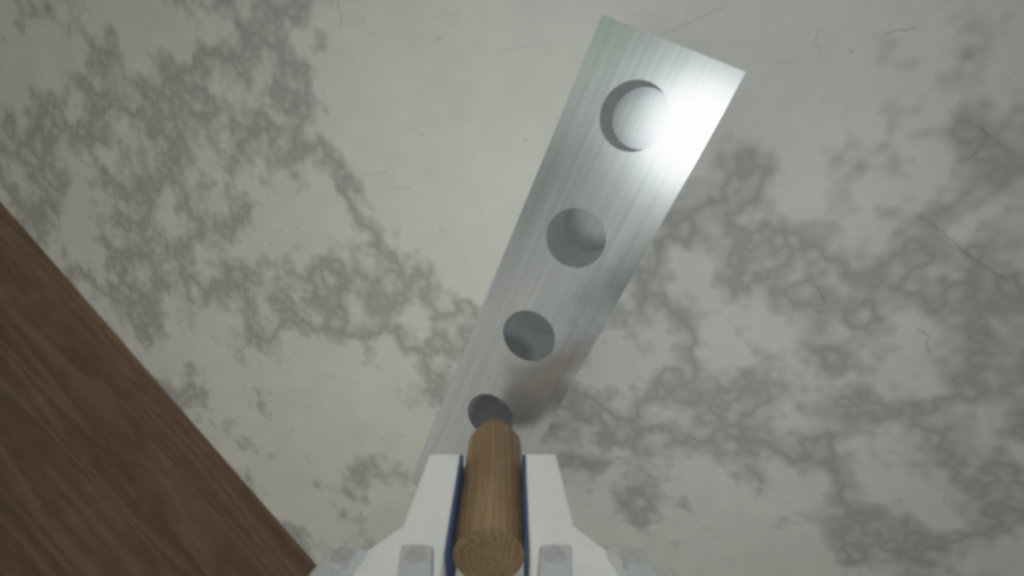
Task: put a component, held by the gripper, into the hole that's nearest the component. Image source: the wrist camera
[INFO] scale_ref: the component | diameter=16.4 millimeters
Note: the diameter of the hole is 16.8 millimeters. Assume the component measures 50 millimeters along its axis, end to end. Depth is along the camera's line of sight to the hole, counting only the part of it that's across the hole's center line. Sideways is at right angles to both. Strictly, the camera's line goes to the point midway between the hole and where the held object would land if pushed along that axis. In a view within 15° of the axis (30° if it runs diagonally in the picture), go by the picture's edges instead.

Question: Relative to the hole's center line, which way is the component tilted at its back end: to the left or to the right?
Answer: Right

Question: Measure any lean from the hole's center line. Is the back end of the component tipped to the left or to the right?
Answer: right

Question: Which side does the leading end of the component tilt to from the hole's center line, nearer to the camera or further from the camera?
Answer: Further
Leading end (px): [495, 427]
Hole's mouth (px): [490, 416]
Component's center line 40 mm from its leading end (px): [490, 522]
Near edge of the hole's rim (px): [501, 399]
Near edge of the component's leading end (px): [500, 419]
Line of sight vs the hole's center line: 40°
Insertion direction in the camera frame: [0.35, -0.29, 0.89]
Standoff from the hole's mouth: 0.3 cm
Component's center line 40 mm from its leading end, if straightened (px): [436, 515]
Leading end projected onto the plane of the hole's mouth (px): [499, 422]
